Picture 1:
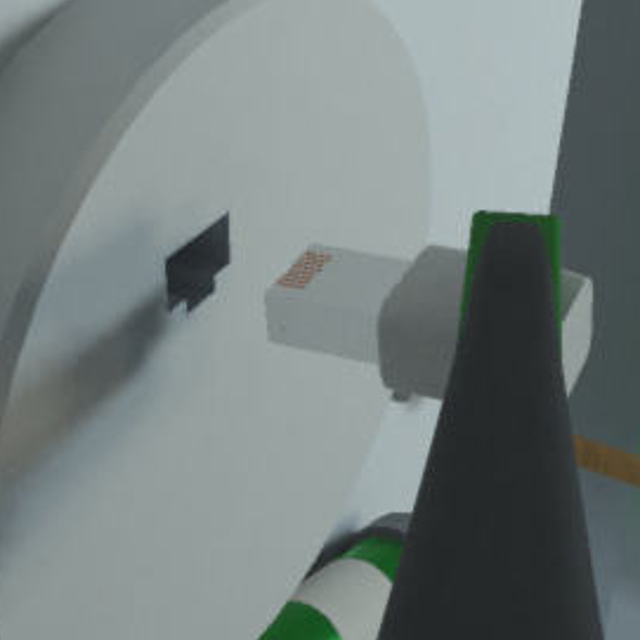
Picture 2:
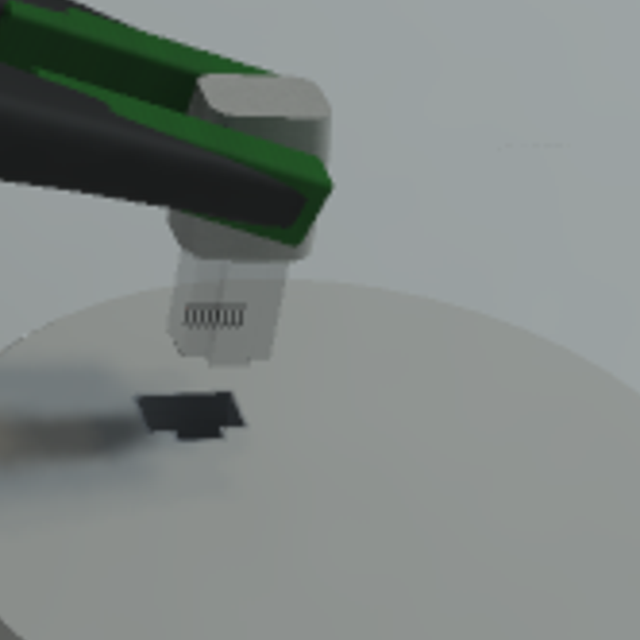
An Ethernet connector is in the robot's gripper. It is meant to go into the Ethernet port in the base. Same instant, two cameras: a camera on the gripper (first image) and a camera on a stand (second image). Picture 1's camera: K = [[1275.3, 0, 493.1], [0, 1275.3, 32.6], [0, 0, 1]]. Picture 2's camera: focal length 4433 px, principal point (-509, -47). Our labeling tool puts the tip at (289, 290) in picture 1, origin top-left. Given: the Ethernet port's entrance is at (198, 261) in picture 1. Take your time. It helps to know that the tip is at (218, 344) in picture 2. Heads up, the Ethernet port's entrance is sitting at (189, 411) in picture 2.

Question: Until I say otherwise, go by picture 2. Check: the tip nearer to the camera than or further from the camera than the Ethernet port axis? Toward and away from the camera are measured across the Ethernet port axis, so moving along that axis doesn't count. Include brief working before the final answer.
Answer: Picture 2: tip at (218, 344), Ethernet port at (189, 411)
Picture 1: tip at (289, 290), Ethernet port at (198, 261)
Let g be the gap along the axis, d the offset away from picture 2's camera, and s the offset to the right in picture 2
s ≈ 2.5 mm
In picture 2 it looks 8.6 mm out along the axis: 0.82 g + 0.58 d = 8.6
In picture 1 it looks 0.1 mm across the axis (down is positive): -0.94 d - 0.35 s = 0.1
Solving: g = 11.2 mm, d = -1.0 mm
Answer: Nearer
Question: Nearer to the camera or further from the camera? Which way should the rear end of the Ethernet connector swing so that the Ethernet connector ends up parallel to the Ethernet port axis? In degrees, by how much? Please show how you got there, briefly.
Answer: If it were straight, the Ethernet connector would be seen about 56° from end-on
It's seen about 61° from end-on
Its rear end leans 61 - 56 = 5° further from the camera, so its tip points nearer to the camera
Answer: Nearer, 5°
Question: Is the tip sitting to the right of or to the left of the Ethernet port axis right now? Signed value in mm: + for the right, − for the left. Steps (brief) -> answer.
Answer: Tip at (218, 344), Ethernet port at (189, 411)
Gap along the axis ≈ 11.3 mm
Pushed straight in, it lands at (209, 419)
Its miss has a component of 20.1 px to the right
Scale that way ≈ 8.1 px/mm
Offset = 20.1 / 8.1 = 2.5 mm
Answer: 2.5
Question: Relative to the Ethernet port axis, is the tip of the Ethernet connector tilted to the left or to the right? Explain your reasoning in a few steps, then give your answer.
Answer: Tip at (218, 344)
30 mm back along its center line: (258, 130)
If it were straight, that would be at (242, 138)
The difference has a component of 14.7 px to the right
At about 8.41 px/mm, that's 14.7 / 8.41 = 1.7 mm
Its rear end leans asin(1.7 / 30) = 3° that way, so its tip points to the left
Answer: Left
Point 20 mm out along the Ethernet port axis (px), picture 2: (205, 278)
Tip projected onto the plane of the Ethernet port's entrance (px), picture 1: (209, 265)
